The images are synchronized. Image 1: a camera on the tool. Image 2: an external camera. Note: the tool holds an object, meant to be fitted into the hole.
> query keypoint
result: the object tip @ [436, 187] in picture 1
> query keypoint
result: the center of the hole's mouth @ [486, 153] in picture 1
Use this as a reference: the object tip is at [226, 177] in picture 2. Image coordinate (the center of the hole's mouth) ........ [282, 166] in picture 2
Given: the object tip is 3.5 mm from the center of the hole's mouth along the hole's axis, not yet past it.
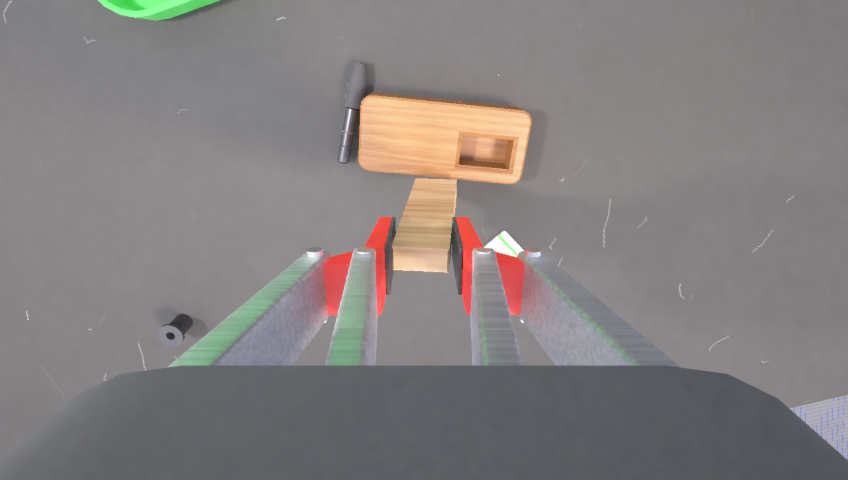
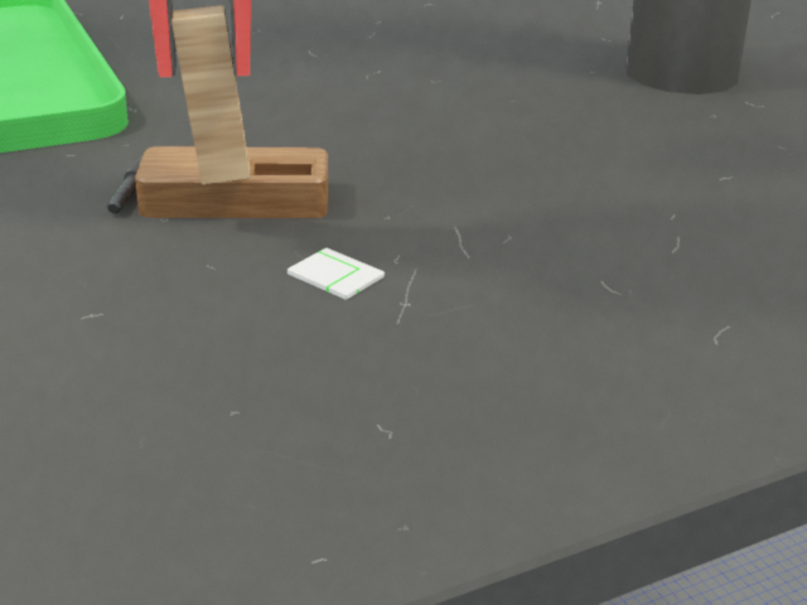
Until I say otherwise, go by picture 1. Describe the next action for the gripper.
Tilt the object's back end 5.5° right and 4.5° up in the image, pivoting on its tip. Turn it 5.5° clockwise, as seen from its back end. Shift the object 25.3 mm right and 16.9 mm up in the image. Then guide it straight in.
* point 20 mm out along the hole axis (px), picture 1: [491, 161]
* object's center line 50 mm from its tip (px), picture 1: [426, 229]
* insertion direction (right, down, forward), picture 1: [0.01, -0.38, 0.92]
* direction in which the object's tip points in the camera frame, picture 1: [0.10, -0.45, 0.89]
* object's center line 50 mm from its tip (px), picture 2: [208, 71]
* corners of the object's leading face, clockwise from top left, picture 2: [203, 175], [248, 169], [248, 179], [203, 184]
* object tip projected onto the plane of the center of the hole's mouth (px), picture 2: [226, 184]
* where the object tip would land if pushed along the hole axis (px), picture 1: [436, 185]

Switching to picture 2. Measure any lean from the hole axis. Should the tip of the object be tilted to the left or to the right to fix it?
The tip should be tilted to the left.

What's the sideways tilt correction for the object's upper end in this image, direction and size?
Right, 5.4°
